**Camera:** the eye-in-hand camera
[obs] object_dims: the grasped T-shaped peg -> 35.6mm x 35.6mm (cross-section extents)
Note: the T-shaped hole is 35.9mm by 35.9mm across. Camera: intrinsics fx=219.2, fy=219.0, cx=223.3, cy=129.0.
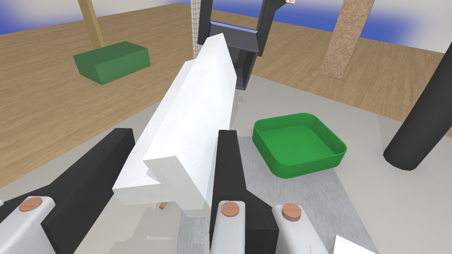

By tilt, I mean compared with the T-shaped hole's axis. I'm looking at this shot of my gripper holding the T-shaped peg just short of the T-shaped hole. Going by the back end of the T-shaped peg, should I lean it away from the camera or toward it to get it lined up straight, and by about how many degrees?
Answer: Away from the camera, 7°
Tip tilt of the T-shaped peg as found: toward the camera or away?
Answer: As found, the tip is tilted 7° away from the camera.
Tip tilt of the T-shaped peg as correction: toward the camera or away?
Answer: As correction, the tip should be tilted 7° toward the camera.
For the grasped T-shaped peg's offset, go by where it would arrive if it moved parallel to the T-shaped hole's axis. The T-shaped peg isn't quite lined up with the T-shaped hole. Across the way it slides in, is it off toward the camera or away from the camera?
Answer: toward
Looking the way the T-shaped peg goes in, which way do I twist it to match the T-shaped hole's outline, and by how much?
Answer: Clockwise, 30°
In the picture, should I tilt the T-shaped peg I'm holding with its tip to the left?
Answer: Yes
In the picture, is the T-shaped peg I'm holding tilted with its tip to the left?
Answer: No
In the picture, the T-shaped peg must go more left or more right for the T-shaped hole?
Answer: More right
